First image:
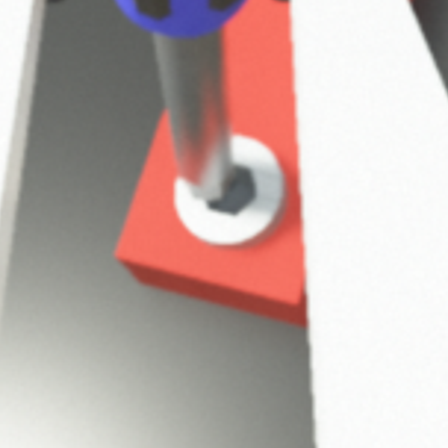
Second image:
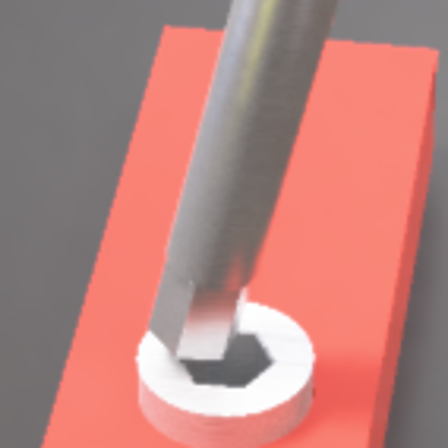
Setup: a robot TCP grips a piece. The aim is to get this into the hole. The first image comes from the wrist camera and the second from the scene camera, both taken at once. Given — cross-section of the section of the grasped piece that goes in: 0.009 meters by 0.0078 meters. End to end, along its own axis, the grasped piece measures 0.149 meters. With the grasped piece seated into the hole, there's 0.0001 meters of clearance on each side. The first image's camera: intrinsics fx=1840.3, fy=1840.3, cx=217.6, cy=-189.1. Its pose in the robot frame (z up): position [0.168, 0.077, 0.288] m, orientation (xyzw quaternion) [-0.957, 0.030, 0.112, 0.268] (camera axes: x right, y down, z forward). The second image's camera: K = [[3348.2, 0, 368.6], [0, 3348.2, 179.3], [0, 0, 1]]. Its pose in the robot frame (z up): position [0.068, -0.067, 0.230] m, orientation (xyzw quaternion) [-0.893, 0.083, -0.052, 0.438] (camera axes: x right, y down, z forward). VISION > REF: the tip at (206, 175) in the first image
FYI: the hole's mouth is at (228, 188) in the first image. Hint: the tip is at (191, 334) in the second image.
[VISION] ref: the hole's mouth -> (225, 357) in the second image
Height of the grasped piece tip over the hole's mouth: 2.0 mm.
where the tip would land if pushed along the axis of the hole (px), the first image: (209, 180)
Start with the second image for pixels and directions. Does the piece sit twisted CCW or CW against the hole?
It sits twisted 18° CCW.
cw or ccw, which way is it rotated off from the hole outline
ccw
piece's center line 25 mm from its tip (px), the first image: (201, 128)
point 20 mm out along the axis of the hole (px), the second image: (224, 193)
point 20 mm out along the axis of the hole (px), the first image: (198, 143)
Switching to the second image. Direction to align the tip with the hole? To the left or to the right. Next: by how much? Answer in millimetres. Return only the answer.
3 mm right
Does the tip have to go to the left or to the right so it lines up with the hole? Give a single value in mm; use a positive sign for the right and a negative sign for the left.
3
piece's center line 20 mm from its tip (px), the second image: (235, 179)
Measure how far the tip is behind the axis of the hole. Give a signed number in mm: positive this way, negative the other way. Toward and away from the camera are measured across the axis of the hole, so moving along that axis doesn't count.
1
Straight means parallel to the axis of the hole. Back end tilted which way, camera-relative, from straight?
Toward the camera.
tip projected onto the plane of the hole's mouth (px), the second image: (191, 349)
